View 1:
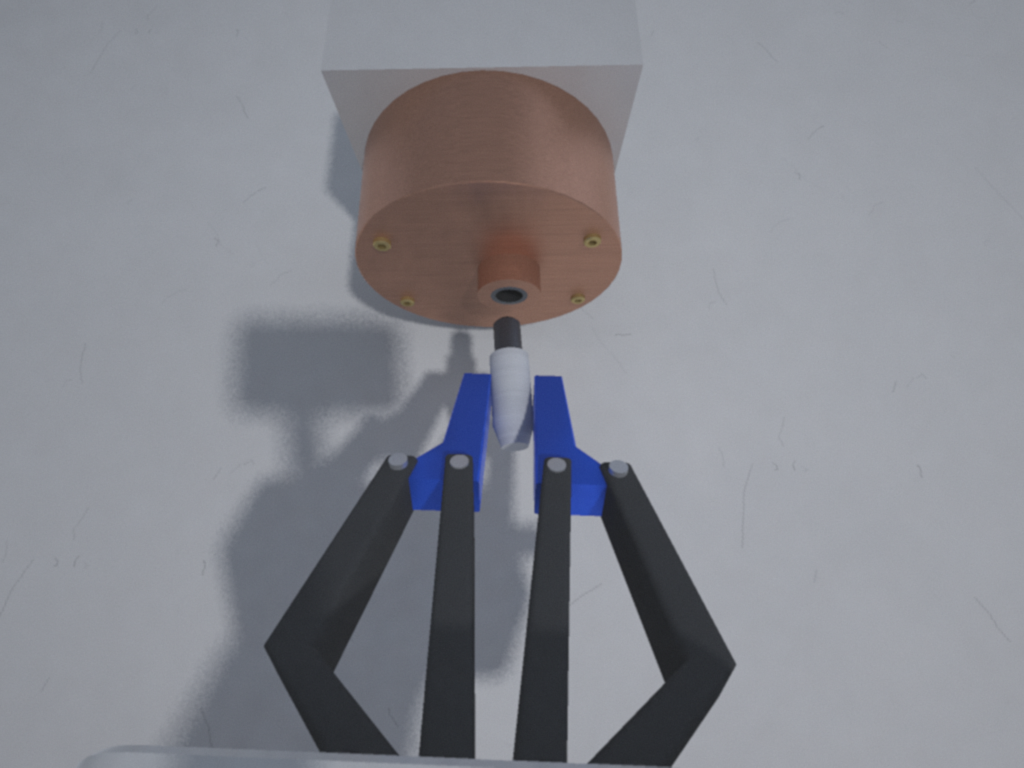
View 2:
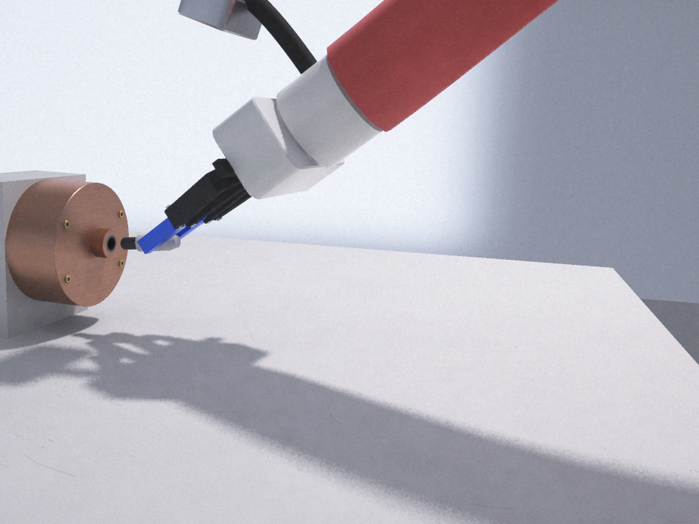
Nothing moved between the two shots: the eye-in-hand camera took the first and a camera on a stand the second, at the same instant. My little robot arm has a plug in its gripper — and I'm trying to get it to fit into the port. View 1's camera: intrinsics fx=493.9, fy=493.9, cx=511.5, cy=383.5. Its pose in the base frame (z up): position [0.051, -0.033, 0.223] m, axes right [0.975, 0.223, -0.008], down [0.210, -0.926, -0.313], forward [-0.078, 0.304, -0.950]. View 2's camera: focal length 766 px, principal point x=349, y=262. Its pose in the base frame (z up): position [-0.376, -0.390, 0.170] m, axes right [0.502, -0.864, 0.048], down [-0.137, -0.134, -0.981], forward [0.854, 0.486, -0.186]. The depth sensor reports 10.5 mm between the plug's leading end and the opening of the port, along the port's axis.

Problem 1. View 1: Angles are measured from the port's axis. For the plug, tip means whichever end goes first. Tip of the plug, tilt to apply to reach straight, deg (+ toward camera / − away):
7.0°
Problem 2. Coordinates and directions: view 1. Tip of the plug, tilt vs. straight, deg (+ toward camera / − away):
-7.0°
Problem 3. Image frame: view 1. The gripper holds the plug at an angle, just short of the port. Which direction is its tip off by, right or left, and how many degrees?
Left, 2.8 degrees
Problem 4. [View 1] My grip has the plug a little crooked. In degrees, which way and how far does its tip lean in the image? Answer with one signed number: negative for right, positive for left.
2.8°
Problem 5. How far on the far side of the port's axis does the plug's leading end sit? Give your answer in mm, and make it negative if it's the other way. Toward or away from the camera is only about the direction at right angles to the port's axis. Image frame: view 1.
-1.3
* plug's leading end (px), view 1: x=506, y=321
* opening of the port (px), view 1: x=509, y=295
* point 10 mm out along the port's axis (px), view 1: x=509, y=321
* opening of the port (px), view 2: x=111, y=243
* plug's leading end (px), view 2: x=122, y=243
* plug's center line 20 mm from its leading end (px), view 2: x=146, y=242
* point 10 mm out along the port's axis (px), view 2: x=123, y=245
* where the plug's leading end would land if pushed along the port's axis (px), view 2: x=110, y=242
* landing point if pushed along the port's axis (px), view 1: x=506, y=294
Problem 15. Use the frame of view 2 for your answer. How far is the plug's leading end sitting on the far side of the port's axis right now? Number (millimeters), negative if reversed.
-1.3
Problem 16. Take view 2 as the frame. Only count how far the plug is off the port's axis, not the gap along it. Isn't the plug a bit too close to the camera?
Yes
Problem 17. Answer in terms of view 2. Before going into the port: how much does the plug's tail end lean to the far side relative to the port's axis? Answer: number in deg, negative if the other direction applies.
+1.4
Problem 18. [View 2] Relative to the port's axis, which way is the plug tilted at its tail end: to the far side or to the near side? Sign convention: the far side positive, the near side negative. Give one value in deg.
+1.4
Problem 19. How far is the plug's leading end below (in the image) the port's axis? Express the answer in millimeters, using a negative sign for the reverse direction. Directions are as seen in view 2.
-1.0
